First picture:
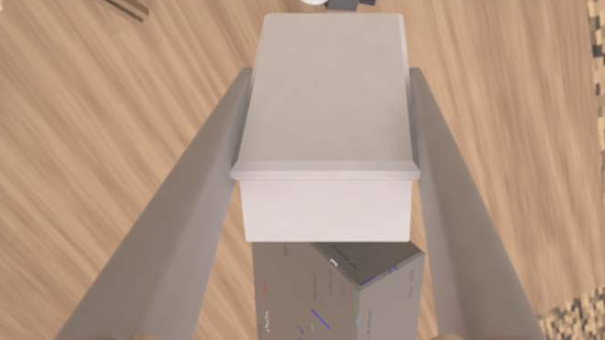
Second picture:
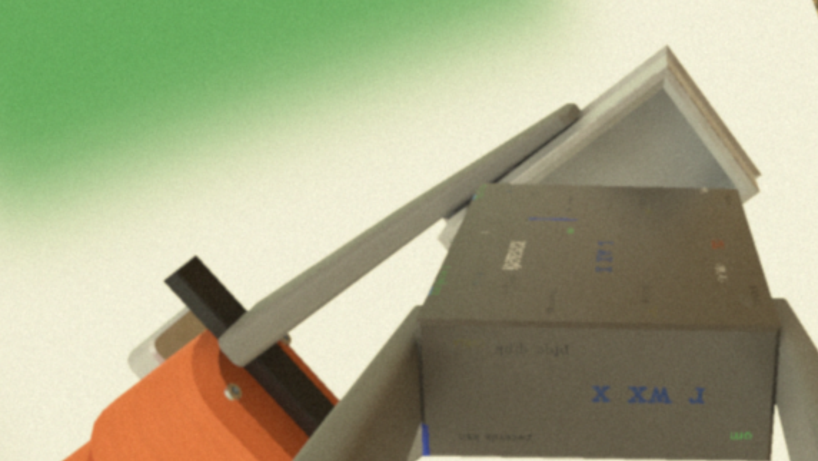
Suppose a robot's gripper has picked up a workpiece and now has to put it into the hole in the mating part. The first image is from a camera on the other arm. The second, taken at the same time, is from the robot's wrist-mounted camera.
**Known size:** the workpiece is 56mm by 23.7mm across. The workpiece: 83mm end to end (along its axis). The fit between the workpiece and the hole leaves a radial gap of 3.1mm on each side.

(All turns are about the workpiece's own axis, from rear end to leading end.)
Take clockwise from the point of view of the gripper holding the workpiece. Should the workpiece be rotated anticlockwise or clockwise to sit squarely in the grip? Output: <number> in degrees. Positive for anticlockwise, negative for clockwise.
2
